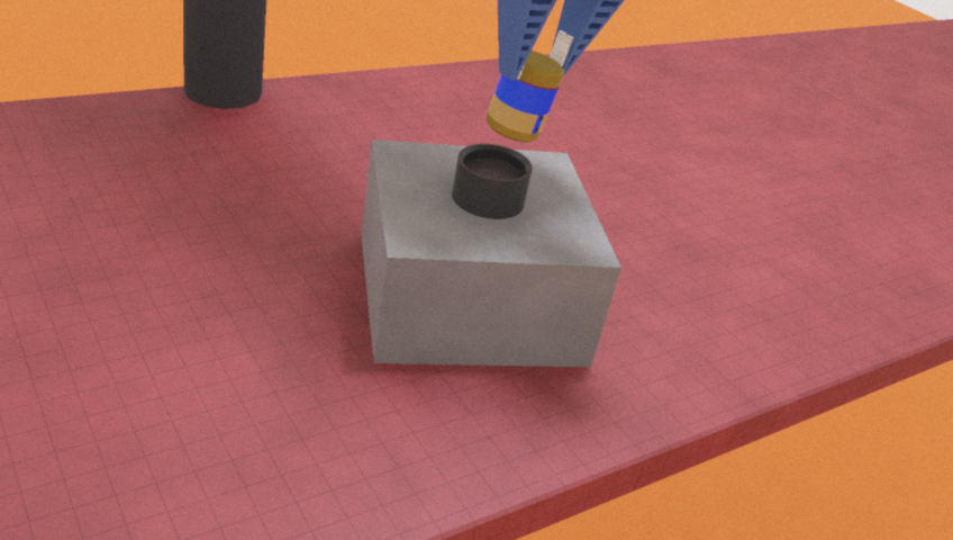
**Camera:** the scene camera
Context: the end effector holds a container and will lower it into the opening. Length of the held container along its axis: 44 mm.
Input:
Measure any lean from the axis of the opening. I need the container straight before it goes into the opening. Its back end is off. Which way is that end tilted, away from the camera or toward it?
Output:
Away from the camera.
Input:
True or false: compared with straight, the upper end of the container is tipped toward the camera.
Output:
False
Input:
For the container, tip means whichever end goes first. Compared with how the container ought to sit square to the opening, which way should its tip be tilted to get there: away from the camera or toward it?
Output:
Away from the camera
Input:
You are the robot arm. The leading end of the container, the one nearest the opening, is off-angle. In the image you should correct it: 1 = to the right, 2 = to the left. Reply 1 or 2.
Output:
1
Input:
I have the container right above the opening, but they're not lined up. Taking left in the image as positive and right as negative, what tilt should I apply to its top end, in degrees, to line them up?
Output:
9°
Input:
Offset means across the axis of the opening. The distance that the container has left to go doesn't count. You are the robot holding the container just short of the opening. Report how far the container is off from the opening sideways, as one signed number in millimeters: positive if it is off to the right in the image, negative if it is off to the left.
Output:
+5.6 mm
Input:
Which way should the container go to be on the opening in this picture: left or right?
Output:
left
